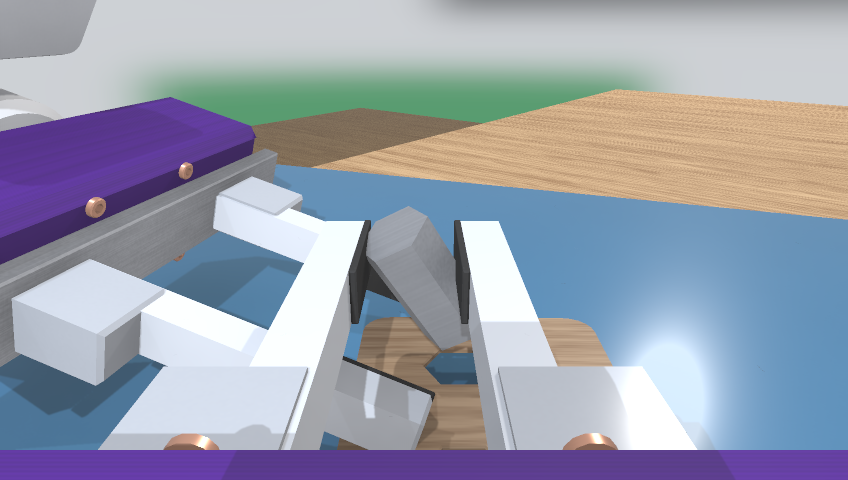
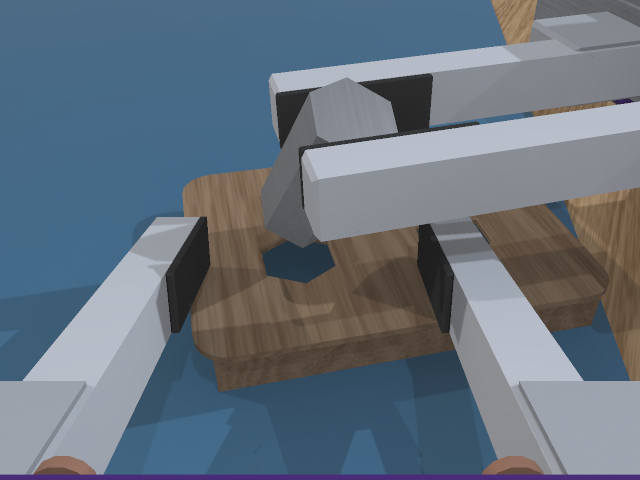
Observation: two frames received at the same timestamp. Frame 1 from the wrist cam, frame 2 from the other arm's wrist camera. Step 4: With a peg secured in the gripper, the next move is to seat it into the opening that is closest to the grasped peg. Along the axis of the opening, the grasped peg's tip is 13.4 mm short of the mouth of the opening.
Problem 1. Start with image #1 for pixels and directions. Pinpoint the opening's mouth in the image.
[457, 364]

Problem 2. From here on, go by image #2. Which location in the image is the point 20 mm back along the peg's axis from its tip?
[329, 159]

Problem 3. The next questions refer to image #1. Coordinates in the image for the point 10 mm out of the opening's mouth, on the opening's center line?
[458, 333]

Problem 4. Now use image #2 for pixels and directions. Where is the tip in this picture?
[297, 211]

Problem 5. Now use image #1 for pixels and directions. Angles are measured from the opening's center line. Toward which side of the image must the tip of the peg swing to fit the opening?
Left

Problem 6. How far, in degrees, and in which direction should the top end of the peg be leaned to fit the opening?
26° to the right

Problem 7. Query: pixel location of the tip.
[455, 322]

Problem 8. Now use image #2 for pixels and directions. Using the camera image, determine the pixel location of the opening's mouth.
[298, 256]

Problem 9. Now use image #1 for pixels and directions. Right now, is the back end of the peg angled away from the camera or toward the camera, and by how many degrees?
Toward the camera, 18 degrees

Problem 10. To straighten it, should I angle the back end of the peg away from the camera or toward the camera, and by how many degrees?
Away from the camera, 18 degrees

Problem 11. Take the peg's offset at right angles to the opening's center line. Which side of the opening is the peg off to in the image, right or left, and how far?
Left, 1 mm

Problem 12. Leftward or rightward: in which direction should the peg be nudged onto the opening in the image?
Rightward

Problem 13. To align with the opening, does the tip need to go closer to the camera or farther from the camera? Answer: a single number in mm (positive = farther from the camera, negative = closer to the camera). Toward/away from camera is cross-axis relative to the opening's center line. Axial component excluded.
0

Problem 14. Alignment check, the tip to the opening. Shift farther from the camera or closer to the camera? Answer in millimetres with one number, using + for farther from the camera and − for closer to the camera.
0

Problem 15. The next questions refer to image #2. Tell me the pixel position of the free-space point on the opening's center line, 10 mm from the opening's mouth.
[296, 221]

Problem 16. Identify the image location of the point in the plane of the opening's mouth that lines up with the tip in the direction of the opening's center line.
[299, 258]

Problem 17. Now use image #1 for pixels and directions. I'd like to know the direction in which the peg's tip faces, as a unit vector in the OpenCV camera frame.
[0.46, 0.70, 0.55]

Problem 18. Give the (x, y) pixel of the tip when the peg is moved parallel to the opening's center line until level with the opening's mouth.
[454, 365]

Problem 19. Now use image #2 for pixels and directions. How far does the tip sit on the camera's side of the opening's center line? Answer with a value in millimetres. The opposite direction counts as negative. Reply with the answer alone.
1
